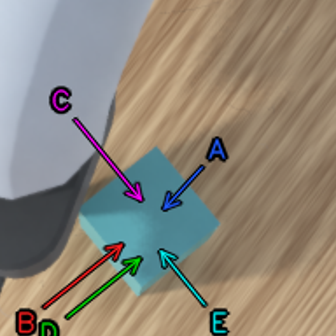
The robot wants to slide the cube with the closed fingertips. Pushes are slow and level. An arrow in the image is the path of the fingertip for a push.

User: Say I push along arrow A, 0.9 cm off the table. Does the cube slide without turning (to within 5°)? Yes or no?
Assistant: Yes
